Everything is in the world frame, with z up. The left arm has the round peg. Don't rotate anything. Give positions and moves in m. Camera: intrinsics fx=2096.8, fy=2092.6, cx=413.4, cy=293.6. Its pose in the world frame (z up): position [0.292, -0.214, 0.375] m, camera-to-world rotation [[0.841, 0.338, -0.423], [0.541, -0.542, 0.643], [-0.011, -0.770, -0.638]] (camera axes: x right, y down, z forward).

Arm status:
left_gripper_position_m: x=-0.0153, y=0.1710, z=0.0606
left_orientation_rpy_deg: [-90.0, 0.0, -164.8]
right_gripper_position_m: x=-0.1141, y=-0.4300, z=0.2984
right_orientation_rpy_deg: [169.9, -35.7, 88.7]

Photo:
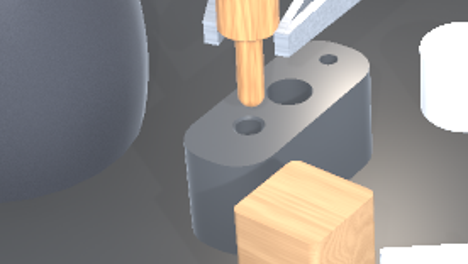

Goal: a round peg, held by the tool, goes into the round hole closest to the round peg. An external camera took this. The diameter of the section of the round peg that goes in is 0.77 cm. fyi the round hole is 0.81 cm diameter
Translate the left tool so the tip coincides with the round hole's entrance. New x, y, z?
x=-0.0159, y=0.1697, z=0.0541
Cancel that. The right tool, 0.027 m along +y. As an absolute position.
x=-0.1141, y=-0.4030, z=0.2984
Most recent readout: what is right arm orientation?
[169.9, -35.7, 88.7]
